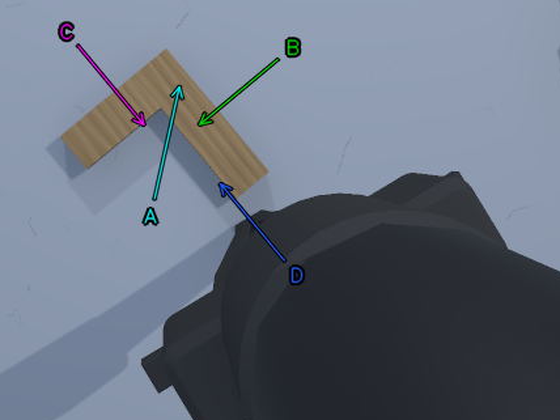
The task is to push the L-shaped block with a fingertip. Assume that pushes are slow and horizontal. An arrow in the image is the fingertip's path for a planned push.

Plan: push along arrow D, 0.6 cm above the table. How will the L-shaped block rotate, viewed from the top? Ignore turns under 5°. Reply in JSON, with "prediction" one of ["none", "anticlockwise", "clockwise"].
{"prediction": "none"}
